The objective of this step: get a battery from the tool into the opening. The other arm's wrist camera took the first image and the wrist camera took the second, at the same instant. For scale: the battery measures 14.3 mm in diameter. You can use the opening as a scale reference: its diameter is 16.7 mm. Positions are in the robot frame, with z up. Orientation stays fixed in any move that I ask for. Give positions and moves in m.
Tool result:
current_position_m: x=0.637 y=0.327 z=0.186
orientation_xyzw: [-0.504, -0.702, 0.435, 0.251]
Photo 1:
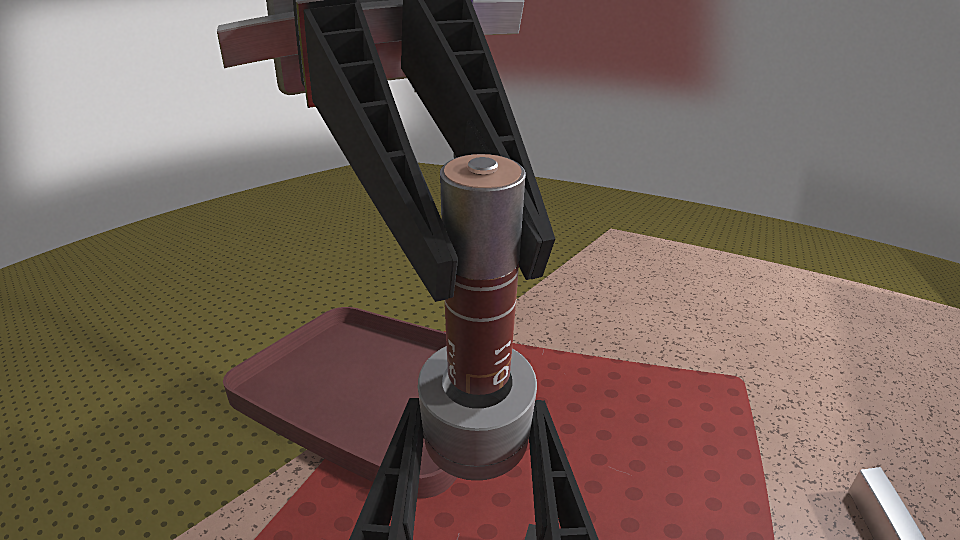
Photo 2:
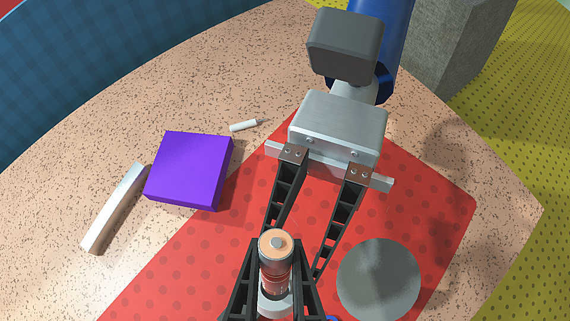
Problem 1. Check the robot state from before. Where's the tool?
x=0.637 y=0.327 z=0.186
